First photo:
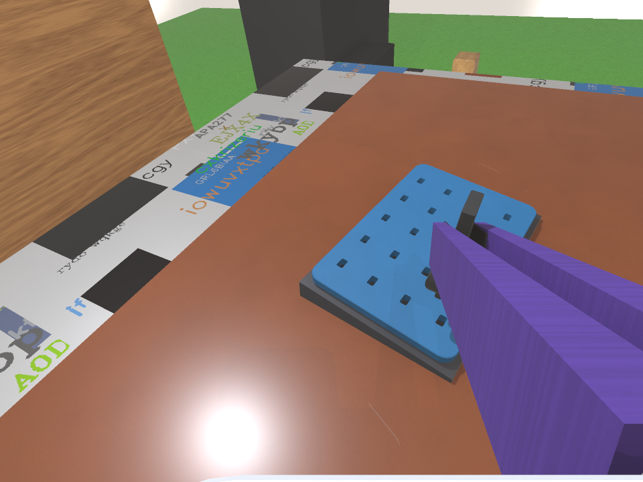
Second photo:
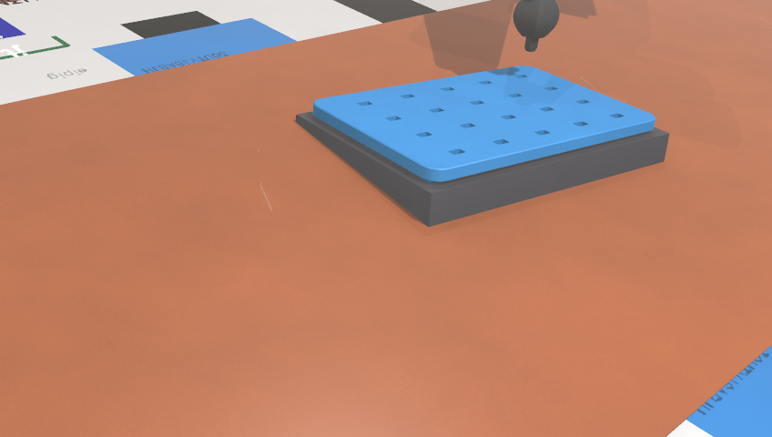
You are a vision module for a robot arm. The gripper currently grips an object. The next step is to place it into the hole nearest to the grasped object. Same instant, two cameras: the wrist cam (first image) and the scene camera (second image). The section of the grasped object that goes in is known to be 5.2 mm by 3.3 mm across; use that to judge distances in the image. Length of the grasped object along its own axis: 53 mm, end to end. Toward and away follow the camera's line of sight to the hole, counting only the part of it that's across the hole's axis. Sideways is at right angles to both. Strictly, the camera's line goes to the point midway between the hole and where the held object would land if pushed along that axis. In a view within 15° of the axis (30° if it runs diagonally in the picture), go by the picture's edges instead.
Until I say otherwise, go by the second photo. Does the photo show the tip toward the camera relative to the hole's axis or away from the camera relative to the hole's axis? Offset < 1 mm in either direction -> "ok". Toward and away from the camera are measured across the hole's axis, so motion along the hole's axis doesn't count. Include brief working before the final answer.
The second photo: tip at (530, 50), hole at (520, 76)
The first photo: tip at (439, 295), hole at (441, 320)
Let g be the gap along the axis, d the offset away from the second photo's camera, and s the offset to the right in the second photo
s ≈ 2.4 mm
In the second photo it looks 10.8 mm out along the axis: 0.96 g + 0.29 d = 10.8
In the first photo it looks 9.2 mm out along the axis: 0.57 g - 0.67 d - 0.48 s = 9.2
Solving: g = 12.7 mm, d = -4.7 mm
Answer: Toward
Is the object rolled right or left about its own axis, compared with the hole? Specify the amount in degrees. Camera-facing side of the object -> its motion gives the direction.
Right, 8°
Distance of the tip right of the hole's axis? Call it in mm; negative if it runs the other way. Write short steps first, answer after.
Tip at (530, 50), hole at (520, 76)
Gap along the axis ≈ 12.7 mm
Pushed straight in, it lands at (526, 80)
Its miss has a component of 5.7 px right
Scale that way ≈ 2.38 px/mm
Offset = 5.7 / 2.38 = 2.4 mm
Answer: 2.4
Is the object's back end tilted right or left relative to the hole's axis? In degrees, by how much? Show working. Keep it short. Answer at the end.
Tip at (530, 50)
10 mm back along its center line: (534, 27)
If it were straight, that would be at (533, 27)
The difference has a component of 0.6 px right
At about 2.45 px/mm, that's 0.6 / 2.45 = 0.2 mm
Its back end leans asin(0.2 / 10) = 1° that way, so its tip points left
Answer: Right, 1°
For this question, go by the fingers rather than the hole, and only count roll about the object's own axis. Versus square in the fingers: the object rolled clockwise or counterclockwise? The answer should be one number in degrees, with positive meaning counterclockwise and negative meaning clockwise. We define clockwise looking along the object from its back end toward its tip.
-29
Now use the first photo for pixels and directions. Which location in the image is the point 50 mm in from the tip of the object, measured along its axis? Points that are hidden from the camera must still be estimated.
(470, 209)
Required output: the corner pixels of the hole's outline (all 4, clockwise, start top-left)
(440, 314), (447, 318), (442, 327), (434, 322)
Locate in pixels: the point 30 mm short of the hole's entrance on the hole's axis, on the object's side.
(459, 278)
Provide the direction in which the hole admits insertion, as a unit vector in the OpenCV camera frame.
[0.00, 0.68, 0.73]
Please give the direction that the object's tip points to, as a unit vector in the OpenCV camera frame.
[0.02, 0.66, 0.75]
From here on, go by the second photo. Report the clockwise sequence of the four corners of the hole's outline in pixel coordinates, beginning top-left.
(513, 75), (522, 74), (528, 76), (519, 78)
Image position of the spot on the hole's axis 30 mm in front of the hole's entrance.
(530, 6)
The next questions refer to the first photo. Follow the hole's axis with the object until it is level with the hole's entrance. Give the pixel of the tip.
(432, 311)
